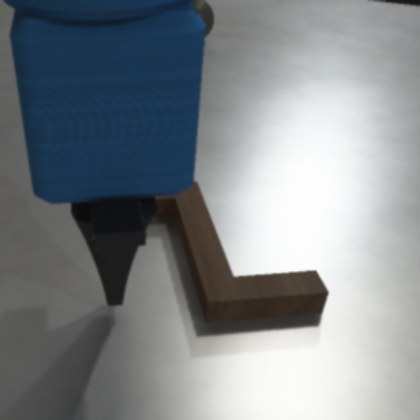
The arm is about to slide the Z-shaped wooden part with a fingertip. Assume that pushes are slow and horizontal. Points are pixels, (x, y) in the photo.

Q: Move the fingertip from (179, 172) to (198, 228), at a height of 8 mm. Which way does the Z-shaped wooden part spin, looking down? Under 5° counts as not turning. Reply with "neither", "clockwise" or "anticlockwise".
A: neither
